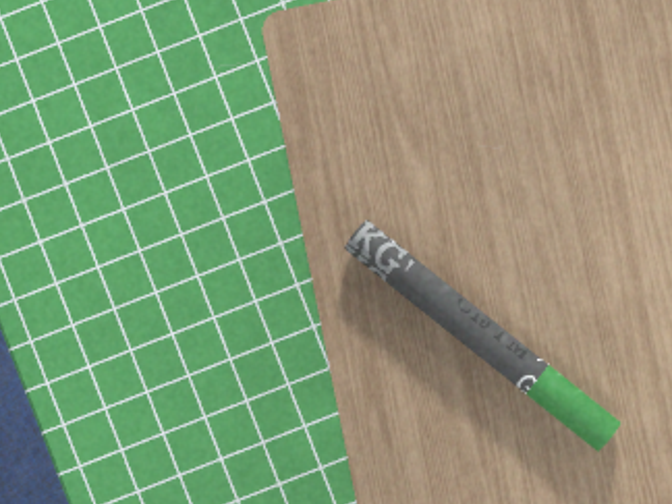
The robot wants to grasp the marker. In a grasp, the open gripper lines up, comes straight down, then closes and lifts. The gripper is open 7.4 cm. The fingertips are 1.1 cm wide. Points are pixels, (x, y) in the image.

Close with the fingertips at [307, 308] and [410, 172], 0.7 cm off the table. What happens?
It's held firmly, and lifts cleanly.
